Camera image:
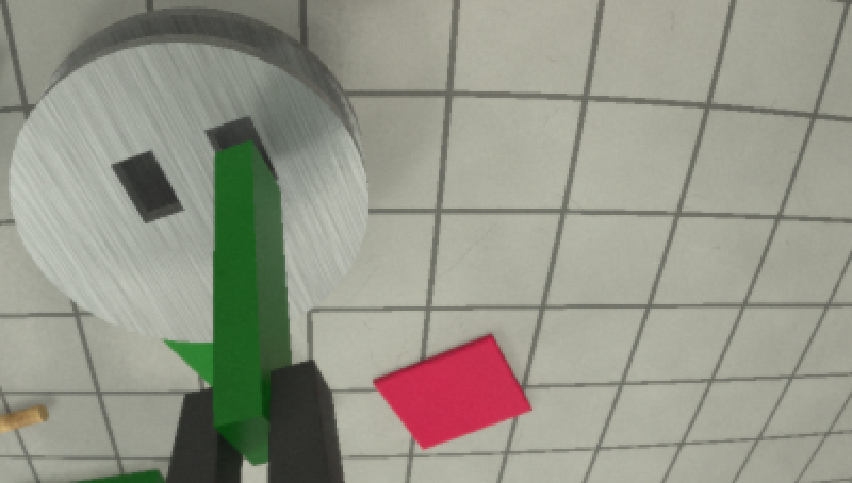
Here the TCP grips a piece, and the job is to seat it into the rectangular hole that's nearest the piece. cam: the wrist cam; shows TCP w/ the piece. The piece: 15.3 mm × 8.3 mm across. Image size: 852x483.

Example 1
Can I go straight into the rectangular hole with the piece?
No. Swing the piece's back end 5° left and 10° to the near side, pivoting on its leading end. Move the piece 1.6 mm left and 0.9 mm to the far side. Then slide it straight in.
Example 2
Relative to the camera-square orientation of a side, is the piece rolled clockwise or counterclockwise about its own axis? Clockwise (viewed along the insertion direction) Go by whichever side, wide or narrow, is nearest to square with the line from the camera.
Counterclockwise
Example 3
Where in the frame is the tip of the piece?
(248, 171)
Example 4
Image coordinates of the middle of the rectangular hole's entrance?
(242, 155)
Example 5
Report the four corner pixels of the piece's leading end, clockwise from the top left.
(214, 152), (251, 139), (280, 188), (245, 200)
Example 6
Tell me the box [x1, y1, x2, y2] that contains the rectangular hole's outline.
[204, 115, 279, 193]
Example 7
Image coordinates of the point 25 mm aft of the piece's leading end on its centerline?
(250, 260)
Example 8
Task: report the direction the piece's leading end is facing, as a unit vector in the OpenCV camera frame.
[-0.06, -0.81, 0.58]
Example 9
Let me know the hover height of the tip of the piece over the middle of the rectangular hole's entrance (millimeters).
7.6
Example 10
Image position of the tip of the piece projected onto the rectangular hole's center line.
(240, 174)
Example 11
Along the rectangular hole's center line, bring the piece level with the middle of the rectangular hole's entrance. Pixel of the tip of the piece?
(250, 152)
